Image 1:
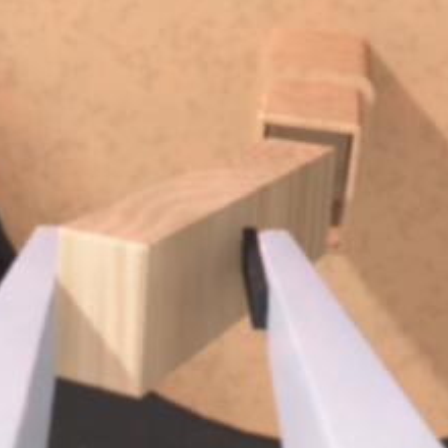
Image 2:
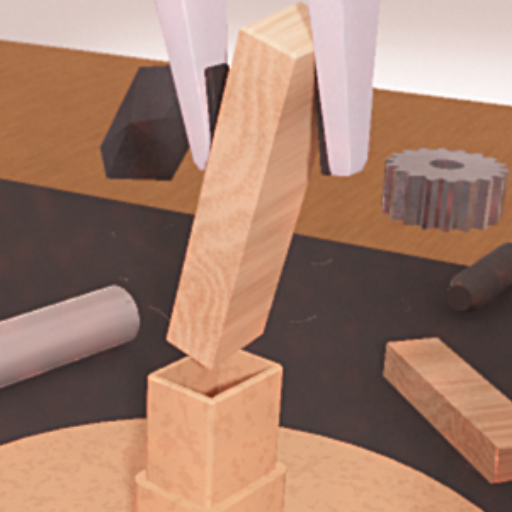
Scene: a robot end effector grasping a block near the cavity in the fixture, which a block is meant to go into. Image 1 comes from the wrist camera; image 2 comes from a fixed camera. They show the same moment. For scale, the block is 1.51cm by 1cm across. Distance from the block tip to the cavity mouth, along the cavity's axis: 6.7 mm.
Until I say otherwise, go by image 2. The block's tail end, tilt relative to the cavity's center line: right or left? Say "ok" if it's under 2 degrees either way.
right
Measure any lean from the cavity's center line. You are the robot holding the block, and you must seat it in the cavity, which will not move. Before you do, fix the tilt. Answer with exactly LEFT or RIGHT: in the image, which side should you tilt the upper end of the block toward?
LEFT
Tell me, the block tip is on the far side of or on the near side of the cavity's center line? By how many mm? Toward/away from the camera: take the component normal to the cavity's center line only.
1.2 mm to the near side
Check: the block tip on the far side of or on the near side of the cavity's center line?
near side
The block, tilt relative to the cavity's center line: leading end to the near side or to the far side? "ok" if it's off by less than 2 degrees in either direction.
far side
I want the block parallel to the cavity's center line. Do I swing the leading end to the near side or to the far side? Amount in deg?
16 degrees to the near side
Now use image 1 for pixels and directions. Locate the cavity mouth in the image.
(302,186)
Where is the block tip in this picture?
(299,194)
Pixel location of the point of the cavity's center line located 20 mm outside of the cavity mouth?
(296,239)
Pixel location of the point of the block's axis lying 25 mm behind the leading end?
(232,233)
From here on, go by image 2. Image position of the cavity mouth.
(215,370)
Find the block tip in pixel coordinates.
(214,338)
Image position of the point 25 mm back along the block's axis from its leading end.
(245,223)
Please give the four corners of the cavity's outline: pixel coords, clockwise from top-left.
(155,374), (219,344), (275,365), (211,398)
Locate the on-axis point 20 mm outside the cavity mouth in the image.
(220,265)
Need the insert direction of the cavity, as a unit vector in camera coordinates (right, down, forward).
[-0.02, 0.91, 0.42]
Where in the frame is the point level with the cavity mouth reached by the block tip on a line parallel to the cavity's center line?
(213,373)
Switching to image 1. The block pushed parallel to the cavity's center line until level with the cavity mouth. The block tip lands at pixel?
(300,178)
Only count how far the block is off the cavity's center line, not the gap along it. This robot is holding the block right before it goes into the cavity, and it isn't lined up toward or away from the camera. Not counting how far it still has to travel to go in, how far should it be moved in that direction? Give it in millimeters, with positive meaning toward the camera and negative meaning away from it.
-1.2 mm
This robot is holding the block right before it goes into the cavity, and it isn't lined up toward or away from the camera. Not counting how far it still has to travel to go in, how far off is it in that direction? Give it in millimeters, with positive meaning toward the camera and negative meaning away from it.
+1.2 mm
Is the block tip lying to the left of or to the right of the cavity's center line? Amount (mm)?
0.4 mm left
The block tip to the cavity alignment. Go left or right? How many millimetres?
0.4 mm right
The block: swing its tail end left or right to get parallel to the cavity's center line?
right
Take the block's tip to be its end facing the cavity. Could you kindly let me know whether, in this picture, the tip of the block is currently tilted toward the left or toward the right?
The tip is tilted toward the right.
